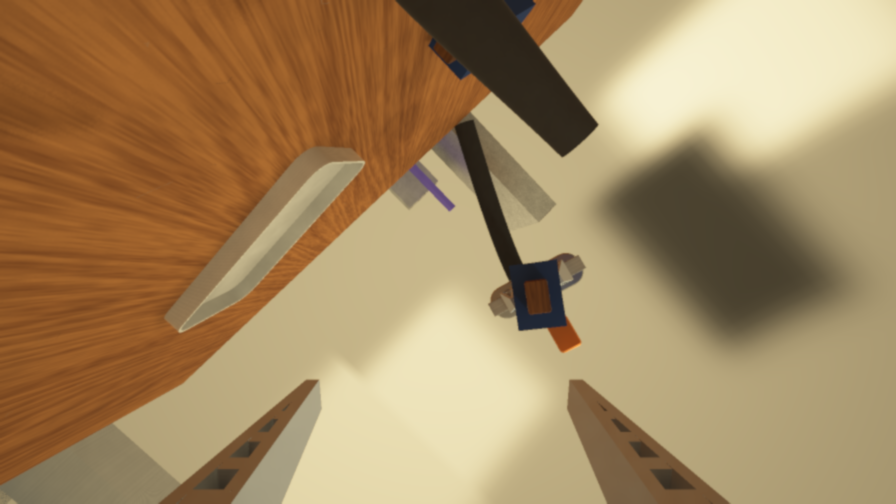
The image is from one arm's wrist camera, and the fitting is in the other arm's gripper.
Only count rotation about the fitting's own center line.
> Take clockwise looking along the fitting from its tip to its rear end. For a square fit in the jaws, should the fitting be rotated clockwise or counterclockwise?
counterclockwise
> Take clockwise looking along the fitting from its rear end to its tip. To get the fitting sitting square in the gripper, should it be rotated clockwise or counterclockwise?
clockwise
